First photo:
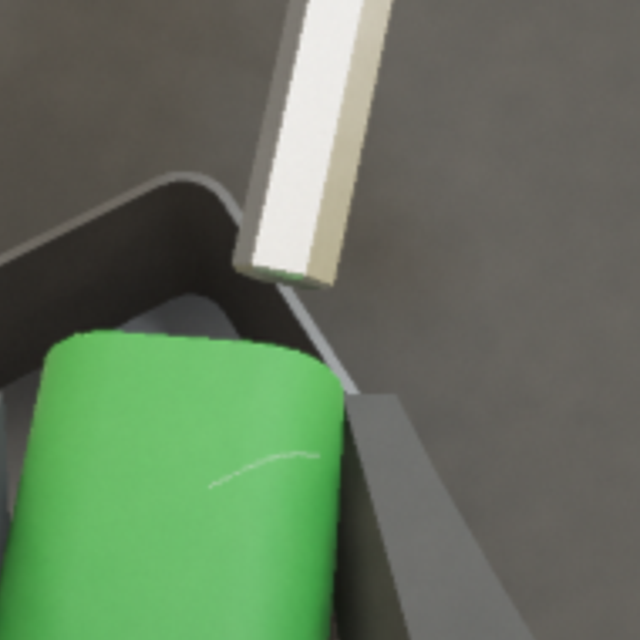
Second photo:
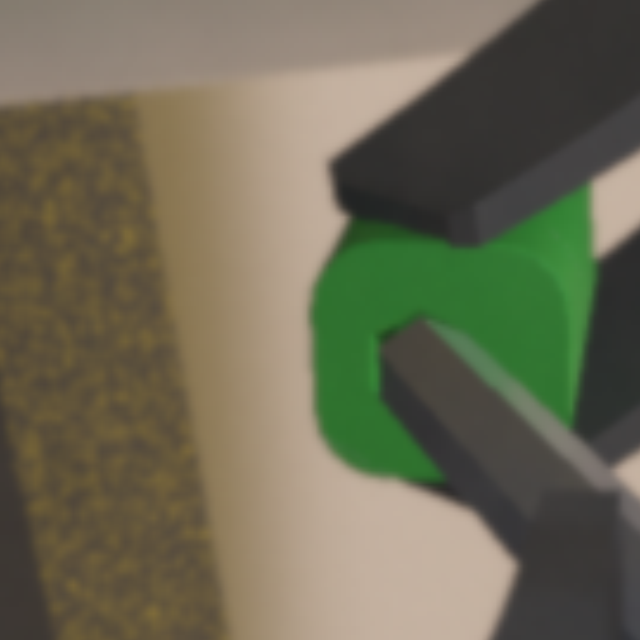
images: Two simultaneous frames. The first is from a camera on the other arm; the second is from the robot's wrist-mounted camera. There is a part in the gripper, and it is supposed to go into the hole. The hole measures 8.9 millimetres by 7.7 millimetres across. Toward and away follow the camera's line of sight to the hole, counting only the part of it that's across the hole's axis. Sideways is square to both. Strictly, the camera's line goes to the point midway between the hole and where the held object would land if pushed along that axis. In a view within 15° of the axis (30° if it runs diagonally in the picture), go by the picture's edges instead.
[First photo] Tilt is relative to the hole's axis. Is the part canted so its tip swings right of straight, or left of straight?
Left
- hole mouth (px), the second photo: (420, 362)
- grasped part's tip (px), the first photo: (280, 280)
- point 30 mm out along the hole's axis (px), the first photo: (246, 108)
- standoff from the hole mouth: 11.3 mm
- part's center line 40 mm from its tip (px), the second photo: (592, 546)
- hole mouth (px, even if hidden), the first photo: (203, 414)
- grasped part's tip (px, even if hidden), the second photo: (422, 366)
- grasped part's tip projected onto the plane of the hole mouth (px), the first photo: (266, 409)
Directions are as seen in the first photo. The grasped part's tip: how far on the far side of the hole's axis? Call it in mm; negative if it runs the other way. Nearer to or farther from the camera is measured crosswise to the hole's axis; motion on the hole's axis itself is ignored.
-2.5
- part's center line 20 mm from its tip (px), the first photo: (330, 45)
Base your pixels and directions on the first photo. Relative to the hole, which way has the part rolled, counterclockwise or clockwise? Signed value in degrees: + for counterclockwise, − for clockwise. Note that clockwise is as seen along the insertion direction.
1
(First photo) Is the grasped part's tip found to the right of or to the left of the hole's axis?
right
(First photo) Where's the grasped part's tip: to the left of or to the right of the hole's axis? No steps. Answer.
right
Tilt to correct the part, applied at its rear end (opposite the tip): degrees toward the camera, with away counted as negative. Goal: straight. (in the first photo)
-24°
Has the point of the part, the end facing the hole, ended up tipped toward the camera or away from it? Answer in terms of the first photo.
Away from it
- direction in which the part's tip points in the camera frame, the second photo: [-0.40, -0.16, 0.90]
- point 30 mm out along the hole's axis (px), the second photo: (357, 543)
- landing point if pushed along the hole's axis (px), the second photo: (442, 308)
